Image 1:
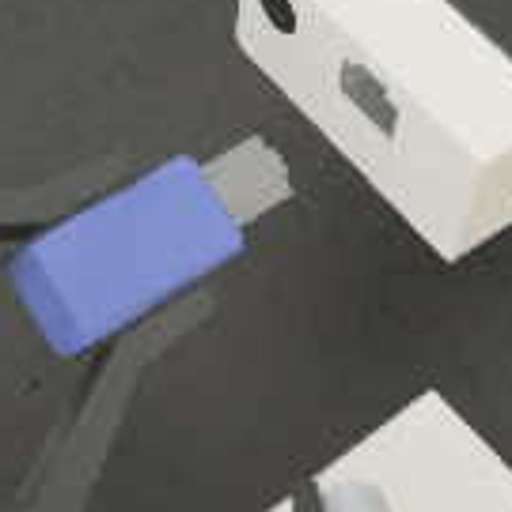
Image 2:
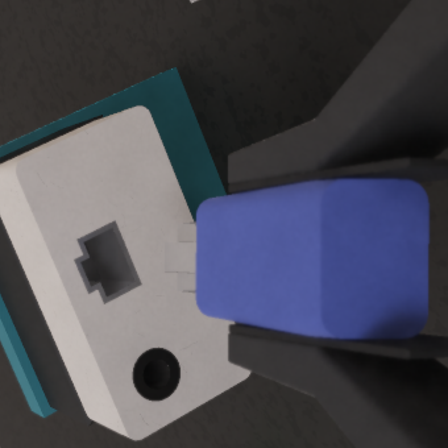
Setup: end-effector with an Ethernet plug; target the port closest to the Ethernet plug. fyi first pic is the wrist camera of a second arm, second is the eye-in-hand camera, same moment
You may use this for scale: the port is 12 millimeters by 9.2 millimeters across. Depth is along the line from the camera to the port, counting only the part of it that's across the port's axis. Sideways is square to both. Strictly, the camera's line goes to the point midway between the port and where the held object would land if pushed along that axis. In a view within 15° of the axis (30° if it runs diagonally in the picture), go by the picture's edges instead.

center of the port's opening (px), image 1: (368, 98)
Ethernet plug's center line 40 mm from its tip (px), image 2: (330, 258)
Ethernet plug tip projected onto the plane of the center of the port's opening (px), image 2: (134, 255)
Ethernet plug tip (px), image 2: (195, 257)
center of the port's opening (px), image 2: (109, 262)
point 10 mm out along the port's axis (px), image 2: (135, 263)
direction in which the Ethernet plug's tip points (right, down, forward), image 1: [0.77, -0.37, 0.52]
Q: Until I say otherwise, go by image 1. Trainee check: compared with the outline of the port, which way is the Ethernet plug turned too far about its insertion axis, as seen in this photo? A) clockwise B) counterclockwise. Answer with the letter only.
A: A
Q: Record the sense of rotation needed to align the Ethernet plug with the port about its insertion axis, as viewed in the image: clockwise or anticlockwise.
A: anticlockwise
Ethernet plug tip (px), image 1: (266, 168)
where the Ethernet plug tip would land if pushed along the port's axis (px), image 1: (360, 112)
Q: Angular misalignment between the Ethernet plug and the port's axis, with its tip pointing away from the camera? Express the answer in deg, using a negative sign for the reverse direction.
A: +10.5
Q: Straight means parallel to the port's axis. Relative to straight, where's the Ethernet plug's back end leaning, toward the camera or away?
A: It's leaning toward the camera.
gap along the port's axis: 20.8 mm
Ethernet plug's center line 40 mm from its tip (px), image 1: (87, 278)
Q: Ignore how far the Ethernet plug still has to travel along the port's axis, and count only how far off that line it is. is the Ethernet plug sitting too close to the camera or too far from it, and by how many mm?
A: too far from the camera, 5.5 mm
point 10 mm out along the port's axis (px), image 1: (323, 125)
